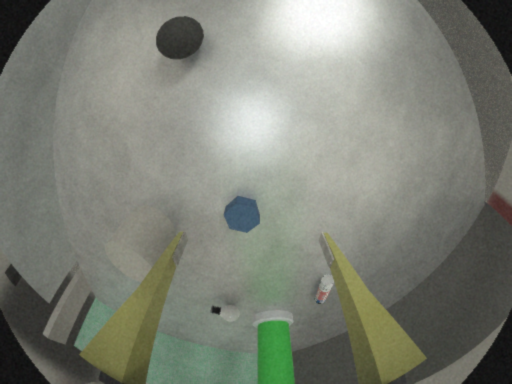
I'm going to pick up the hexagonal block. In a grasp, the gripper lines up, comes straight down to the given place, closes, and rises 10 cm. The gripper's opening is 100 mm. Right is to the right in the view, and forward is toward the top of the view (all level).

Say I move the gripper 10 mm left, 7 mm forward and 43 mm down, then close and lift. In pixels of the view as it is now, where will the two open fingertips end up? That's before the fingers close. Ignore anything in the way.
(190, 198) and (297, 199)

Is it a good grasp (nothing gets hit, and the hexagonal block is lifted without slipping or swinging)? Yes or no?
No

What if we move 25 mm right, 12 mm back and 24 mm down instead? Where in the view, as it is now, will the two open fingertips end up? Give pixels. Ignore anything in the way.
(225, 228) and (334, 226)

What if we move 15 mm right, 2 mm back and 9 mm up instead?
(203, 247) and (340, 245)
